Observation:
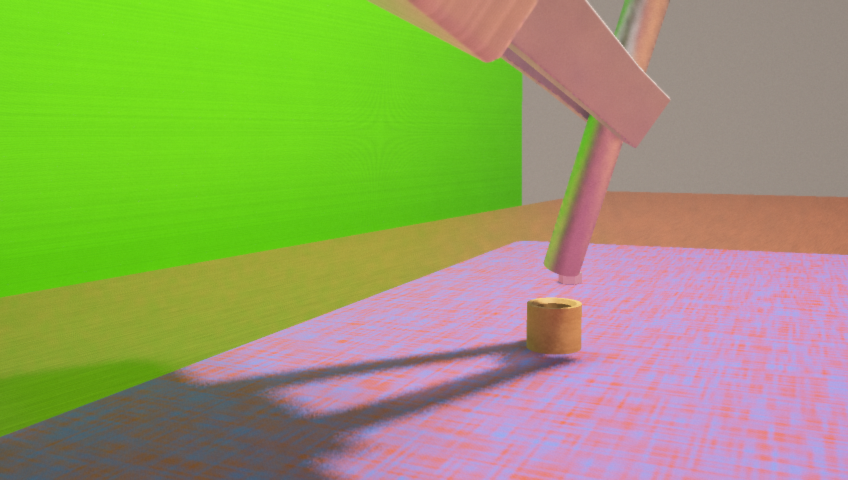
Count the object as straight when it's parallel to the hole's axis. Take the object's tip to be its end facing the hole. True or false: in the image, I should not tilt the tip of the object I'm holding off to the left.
True

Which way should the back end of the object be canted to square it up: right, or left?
It should be canted left.

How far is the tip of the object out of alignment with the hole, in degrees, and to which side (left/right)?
15.6 degrees, left

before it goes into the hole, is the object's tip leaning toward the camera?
no

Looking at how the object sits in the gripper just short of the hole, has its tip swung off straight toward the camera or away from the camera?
Its tip has swung 14.4° away from the camera.

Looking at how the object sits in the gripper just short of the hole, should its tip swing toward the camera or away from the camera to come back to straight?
Its tip should swing 14.4° toward the camera.

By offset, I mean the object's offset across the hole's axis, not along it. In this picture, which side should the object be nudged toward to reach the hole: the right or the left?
It should be nudged toward the left.
